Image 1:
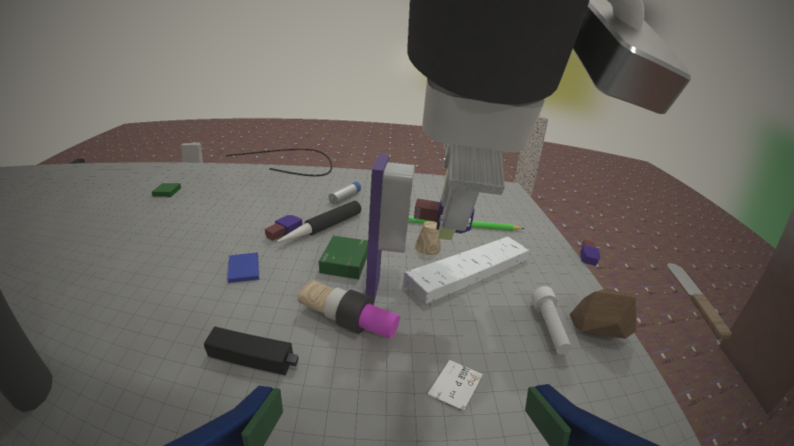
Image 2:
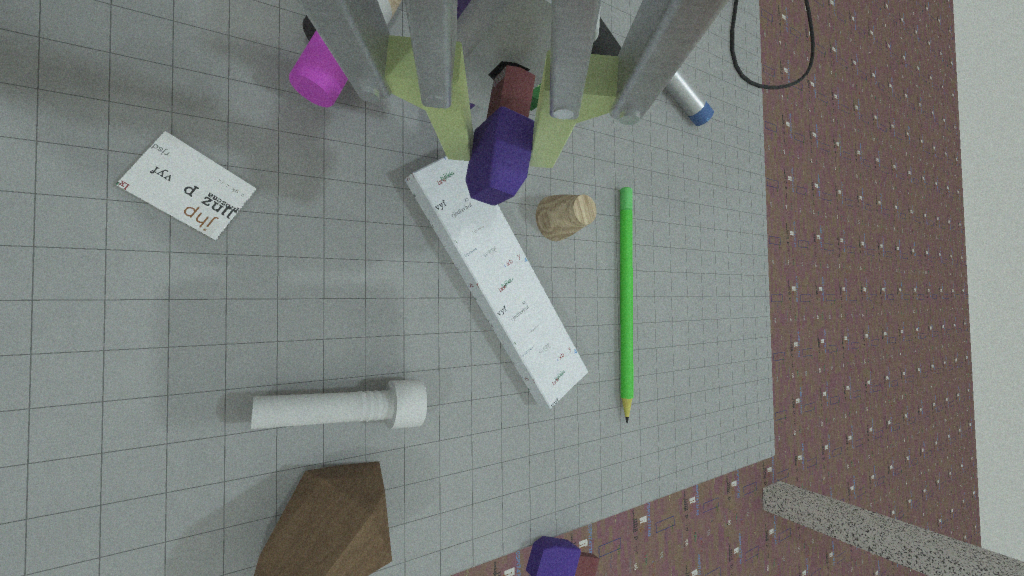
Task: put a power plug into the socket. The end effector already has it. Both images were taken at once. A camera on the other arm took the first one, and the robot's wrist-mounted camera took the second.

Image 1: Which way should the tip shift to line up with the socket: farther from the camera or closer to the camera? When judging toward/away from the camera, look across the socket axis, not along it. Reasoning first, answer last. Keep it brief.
Image 1: tip at [415, 209], socket at [409, 214]
Image 2: tip at [512, 78], socket at [507, 73]
Let g be the gap along the axis, d the offset away from image 1's camera, and s the offset downward in image 1
s ≈ -3.8 mm
In image 1 it looks 3.8 mm out along the axis: 1.0 g + 0.01 d = 3.8
In image 2 it looks 1.9 mm across the axis (right is positive): 0.59 d - 0.81 s = 1.9
Solving: g = 3.8 mm, d = -2.0 mm
So: Farther

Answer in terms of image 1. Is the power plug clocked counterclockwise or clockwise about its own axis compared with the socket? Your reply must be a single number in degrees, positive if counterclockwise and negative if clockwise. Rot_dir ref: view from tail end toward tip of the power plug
+2

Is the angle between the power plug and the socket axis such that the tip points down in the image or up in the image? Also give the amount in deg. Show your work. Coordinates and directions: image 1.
Tip at [415, 209]
30 mm back along its center line: [458, 216]
If it were straight, that would be at [458, 214]
The difference has a component of 1.9 px down in the image
At about 1.45 px/mm, that's 1.9 / 1.45 = 1.3 mm
Its tail end leans asin(1.3 / 30) = 2° that way, so its tip points up in the image
So: Up, 2°

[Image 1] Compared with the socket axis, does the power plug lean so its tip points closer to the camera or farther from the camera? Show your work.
If it were straight, the power plug would be seen about 90° from end-on
It's seen about 85° from end-on
Its tail end leans 90 - 85 = 5° closer to the camera, so its tip points farther from the camera
So: Farther

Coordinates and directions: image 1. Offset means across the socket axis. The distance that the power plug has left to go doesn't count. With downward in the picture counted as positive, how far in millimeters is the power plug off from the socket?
-3.8 mm

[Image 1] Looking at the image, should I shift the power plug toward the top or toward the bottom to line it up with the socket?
Shift it toward the bottom of the image.
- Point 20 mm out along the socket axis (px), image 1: [437, 217]
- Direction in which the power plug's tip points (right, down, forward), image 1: [-0.98, -0.16, 0.13]
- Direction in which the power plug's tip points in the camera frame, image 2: [0.16, -0.98, 0.14]
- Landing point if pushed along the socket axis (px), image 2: [513, 67]
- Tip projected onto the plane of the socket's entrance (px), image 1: [409, 208]

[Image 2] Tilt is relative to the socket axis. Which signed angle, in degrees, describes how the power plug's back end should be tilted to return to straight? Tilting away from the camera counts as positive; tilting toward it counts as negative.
+3°
